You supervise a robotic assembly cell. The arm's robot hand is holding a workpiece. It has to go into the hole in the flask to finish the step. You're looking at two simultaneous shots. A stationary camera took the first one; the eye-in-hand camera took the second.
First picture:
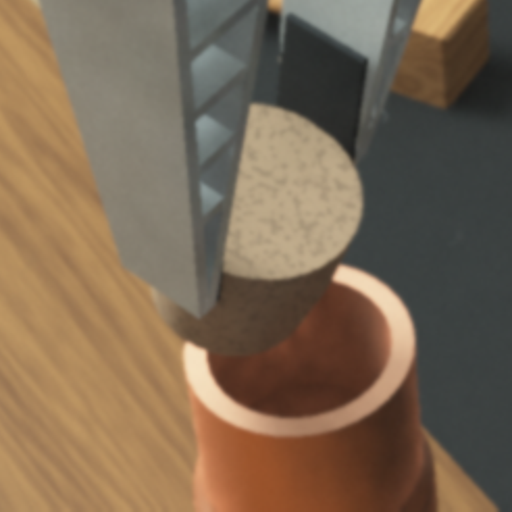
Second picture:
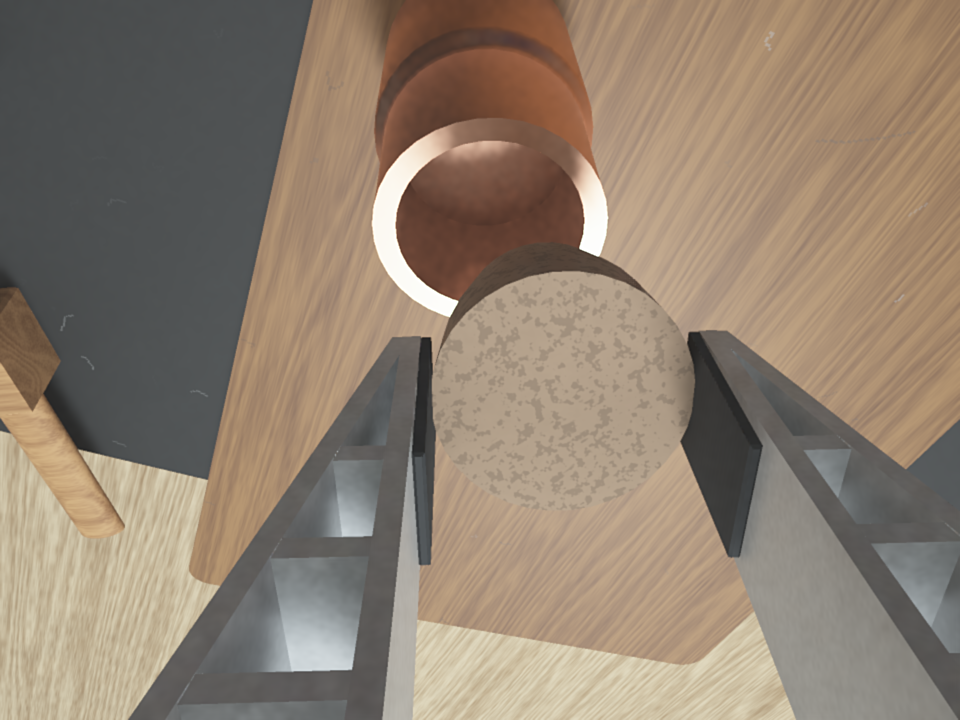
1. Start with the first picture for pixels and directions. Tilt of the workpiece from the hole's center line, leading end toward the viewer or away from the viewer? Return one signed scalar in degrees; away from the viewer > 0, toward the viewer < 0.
12.0
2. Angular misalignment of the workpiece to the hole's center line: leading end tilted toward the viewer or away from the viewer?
Away
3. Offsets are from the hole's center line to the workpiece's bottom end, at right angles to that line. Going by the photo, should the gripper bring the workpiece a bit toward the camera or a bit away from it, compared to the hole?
A bit away from the camera, 1.2 mm.
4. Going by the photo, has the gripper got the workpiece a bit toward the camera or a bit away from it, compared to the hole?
A bit toward the camera, 1.2 mm.
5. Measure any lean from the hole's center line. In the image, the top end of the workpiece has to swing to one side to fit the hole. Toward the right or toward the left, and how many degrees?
Toward the left, 13.5°
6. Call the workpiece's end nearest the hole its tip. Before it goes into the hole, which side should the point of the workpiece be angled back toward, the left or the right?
It should be angled back toward the right.
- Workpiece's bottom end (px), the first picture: (230, 287)
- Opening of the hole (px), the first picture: (299, 345)
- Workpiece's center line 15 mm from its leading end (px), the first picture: (245, 230)
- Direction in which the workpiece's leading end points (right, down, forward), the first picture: [-0.20, 0.69, 0.69]
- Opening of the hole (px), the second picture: (490, 229)
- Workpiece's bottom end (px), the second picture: (544, 323)
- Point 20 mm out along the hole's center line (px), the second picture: (495, 307)
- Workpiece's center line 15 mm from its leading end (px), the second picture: (554, 363)
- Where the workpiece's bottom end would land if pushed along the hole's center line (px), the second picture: (535, 261)
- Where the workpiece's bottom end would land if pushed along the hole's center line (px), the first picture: (240, 359)
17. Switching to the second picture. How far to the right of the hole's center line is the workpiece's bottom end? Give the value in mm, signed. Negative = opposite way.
6.6
